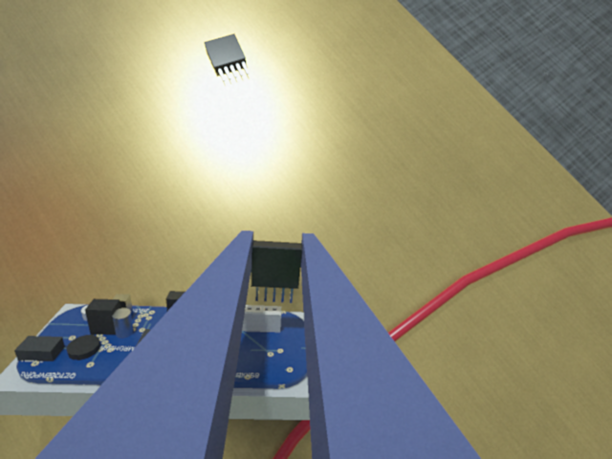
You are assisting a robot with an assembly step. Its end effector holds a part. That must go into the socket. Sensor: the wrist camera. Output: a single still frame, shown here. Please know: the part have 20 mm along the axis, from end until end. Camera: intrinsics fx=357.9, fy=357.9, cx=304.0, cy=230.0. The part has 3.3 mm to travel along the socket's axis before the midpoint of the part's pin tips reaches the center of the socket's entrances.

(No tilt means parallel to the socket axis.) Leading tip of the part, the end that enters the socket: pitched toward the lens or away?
Away
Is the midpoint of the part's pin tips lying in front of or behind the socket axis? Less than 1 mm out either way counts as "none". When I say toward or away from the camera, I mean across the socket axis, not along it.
none
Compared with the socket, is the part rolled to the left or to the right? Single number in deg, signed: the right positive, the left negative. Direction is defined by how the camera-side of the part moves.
1
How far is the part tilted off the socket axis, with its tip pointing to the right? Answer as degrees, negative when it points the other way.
-1
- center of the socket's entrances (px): (257, 308)
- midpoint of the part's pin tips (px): (273, 301)
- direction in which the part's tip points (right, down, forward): [-0.09, 0.88, 0.46]
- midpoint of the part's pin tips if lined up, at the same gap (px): (258, 299)
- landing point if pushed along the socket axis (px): (273, 310)
